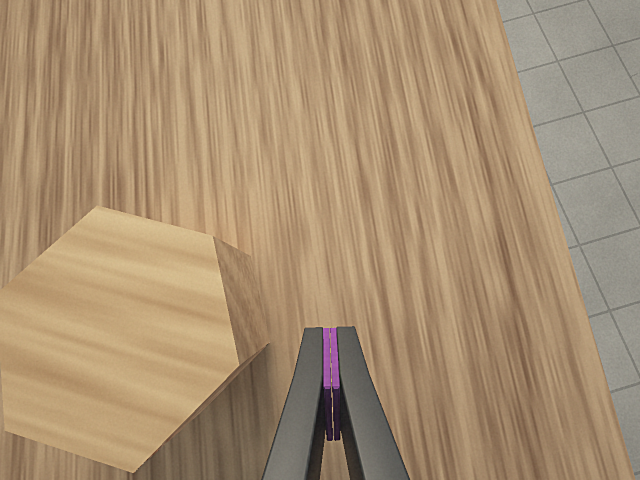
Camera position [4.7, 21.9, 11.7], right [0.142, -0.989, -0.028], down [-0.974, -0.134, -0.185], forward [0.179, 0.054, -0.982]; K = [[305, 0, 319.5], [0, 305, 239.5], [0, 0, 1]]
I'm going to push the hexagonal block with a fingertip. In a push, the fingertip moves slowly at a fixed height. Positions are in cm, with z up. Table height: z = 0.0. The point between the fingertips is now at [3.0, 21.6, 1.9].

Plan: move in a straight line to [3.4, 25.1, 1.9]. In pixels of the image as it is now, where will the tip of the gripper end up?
[219, 322]

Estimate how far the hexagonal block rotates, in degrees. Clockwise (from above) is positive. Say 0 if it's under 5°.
0

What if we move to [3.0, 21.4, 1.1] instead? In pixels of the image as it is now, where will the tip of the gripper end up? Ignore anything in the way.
[336, 350]

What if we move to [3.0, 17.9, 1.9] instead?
[452, 373]

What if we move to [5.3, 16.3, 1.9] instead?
[509, 301]

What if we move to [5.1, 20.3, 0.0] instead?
[372, 291]
